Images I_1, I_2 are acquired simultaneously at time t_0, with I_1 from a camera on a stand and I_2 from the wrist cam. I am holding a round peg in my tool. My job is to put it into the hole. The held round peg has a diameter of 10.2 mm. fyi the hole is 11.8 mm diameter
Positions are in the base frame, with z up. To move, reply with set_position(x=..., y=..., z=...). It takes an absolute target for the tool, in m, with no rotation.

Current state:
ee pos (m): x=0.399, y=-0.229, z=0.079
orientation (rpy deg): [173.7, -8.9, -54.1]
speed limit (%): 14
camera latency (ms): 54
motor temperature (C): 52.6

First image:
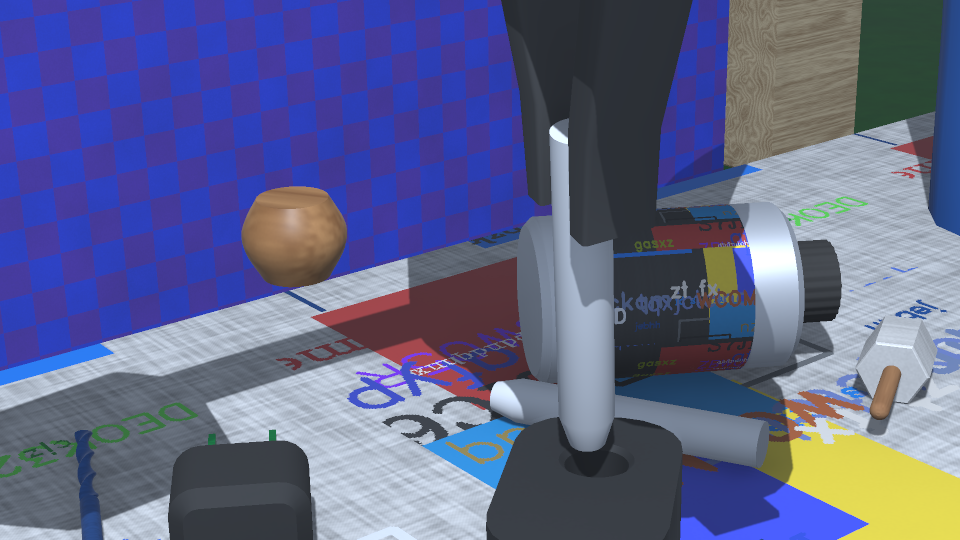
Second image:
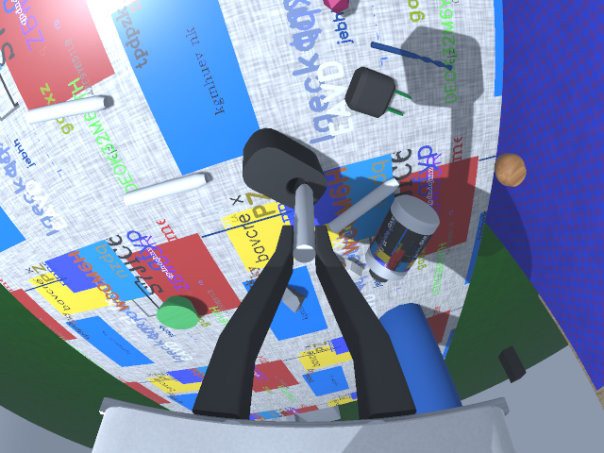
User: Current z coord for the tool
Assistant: 0.079
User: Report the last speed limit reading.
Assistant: 14%
